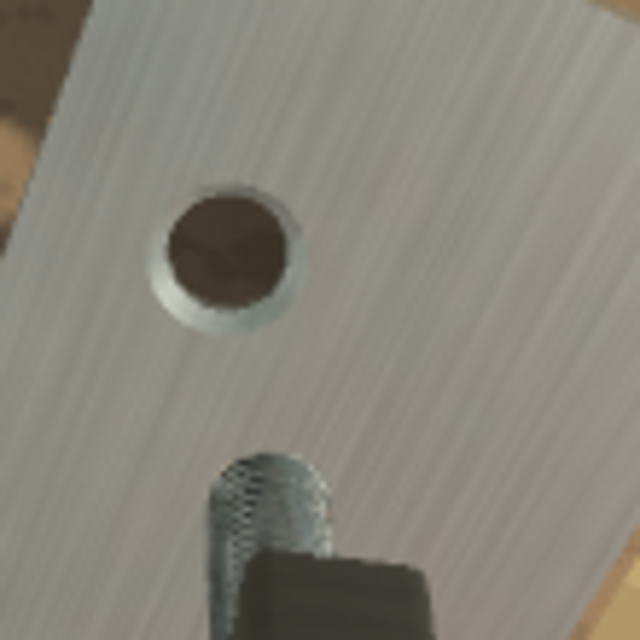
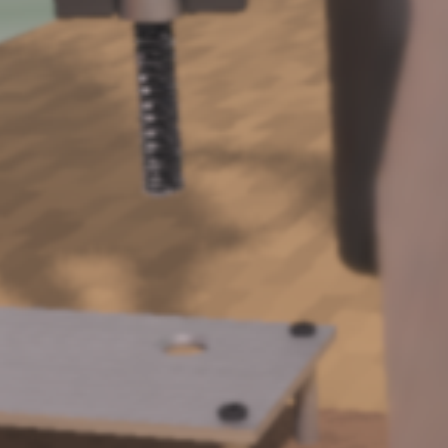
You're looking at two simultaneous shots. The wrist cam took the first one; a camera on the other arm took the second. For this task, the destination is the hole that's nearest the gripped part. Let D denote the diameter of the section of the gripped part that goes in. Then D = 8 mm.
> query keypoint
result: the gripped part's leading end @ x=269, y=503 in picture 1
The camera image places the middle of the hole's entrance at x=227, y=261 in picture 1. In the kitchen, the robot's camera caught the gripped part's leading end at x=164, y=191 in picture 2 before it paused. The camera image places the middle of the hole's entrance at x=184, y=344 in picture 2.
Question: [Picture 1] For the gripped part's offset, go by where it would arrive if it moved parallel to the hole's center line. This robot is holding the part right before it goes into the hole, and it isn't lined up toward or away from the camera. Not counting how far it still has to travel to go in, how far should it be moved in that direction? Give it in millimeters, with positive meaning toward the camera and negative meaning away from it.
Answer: +2.0 mm
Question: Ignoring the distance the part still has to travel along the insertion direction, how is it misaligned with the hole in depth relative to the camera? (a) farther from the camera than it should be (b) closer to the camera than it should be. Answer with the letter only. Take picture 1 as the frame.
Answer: a
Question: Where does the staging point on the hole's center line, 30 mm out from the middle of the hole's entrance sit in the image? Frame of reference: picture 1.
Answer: x=233, y=465
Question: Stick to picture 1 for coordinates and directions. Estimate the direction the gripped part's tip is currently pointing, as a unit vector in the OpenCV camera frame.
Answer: [-0.01, -0.65, 0.76]
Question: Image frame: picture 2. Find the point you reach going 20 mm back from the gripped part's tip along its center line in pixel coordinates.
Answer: x=157, y=85
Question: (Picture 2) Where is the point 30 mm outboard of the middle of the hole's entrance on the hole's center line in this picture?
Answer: x=174, y=194
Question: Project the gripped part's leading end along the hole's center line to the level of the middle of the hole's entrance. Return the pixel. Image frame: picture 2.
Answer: x=175, y=348
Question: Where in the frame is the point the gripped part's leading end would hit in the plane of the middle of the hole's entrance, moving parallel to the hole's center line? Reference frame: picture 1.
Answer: x=257, y=285
